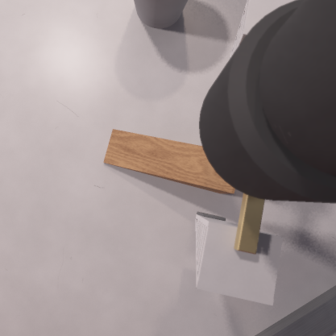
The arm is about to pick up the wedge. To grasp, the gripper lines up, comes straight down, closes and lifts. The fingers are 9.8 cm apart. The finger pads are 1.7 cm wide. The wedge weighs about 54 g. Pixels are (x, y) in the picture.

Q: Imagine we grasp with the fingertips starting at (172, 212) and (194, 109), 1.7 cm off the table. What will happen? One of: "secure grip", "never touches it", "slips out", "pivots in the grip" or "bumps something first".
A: secure grip
